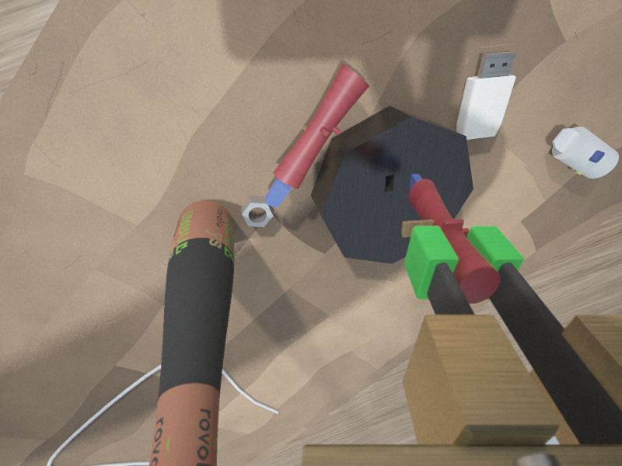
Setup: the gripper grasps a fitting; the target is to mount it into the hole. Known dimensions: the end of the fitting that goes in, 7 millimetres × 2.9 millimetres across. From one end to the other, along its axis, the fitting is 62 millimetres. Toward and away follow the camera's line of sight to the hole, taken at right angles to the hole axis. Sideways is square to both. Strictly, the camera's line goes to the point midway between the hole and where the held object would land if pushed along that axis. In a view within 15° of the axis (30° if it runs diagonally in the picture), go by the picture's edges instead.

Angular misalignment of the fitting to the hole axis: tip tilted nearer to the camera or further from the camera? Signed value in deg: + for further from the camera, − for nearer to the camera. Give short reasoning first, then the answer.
If it were straight, the fitting would be seen about 40° from end-on
It's seen about 31° from end-on
Its tail end leans 40 - 31 = 9° nearer to the camera, so its tip points further from the camera
Answer: +9
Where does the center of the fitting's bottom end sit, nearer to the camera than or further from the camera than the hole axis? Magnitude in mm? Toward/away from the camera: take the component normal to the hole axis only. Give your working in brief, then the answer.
Tip at (412, 179), hole at (389, 184)
Gap along the axis ≈ 6.7 mm
Pushed straight in, it lands at (405, 173)
Its miss has a component of 3.6 px further from the camera
Scale that way ≈ 1.79 px/mm
Offset = 3.6 / 1.79 = 2.0 mm
Answer: 2.0 mm further
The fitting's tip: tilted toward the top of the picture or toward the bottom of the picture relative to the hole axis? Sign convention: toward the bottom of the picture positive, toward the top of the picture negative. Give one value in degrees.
-10
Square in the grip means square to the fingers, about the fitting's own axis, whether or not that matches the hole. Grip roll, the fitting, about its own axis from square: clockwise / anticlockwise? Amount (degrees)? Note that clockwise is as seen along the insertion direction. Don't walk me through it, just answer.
5° anticlockwise
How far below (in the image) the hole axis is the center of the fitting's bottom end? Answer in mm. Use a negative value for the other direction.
-7.8
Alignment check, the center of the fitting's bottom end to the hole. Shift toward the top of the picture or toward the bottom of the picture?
Down
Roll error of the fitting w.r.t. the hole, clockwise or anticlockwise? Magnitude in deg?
2° anticlockwise
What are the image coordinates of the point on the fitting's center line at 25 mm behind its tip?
(431, 210)
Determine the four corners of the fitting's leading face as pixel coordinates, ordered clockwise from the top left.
(410, 174), (415, 173), (414, 184), (409, 184)
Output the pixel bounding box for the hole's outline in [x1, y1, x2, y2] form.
[385, 175, 394, 192]
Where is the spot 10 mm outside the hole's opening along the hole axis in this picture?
(400, 194)
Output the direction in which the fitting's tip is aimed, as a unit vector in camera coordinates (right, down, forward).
[0.00, -0.59, 0.81]
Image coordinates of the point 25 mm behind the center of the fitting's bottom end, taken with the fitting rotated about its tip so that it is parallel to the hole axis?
(447, 207)
